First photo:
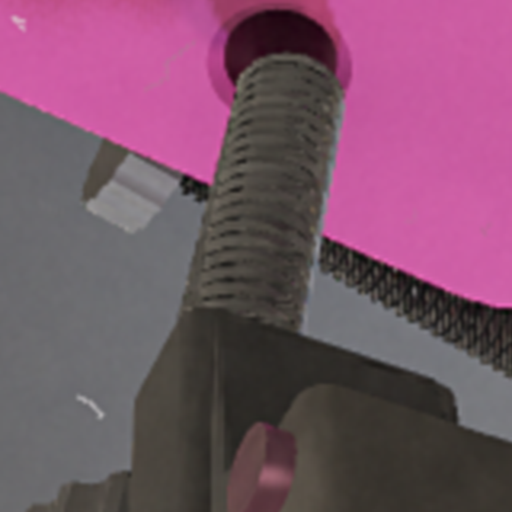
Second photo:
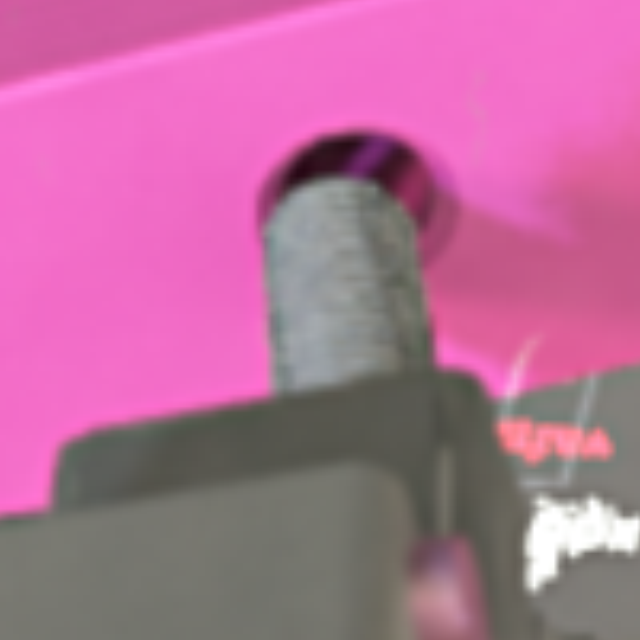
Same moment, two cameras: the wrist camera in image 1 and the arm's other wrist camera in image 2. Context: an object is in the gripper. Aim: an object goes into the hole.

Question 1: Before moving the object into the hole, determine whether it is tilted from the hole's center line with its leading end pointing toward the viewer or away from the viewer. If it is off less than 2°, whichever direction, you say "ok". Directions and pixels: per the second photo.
away
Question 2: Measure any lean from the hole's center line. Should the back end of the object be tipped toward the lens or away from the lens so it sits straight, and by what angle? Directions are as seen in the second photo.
Away from the lens, 8°
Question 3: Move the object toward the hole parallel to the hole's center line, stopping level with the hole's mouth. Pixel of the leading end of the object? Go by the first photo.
(294, 75)
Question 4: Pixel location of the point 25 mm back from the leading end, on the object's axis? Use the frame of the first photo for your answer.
(248, 289)
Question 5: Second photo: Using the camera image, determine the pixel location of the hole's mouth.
(358, 210)
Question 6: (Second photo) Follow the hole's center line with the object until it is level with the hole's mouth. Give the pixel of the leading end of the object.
(333, 214)
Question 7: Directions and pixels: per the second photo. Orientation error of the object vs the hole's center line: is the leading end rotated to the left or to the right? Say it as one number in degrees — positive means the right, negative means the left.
1
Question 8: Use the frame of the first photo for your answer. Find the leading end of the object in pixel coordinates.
(291, 94)
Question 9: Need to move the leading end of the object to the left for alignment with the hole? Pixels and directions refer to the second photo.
no
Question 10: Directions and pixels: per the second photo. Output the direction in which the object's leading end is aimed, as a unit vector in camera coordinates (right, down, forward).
[-0.03, -0.40, 0.92]
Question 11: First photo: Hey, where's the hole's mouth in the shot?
(279, 66)
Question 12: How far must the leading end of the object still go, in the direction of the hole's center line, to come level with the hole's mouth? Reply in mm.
3 mm
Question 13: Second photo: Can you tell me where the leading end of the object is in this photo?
(338, 245)
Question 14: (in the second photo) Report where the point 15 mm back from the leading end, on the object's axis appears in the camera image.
(353, 367)
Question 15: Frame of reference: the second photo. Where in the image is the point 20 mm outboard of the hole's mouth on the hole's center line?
(392, 411)
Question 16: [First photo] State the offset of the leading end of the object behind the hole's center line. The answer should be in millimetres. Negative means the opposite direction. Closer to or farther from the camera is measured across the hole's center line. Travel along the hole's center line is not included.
1
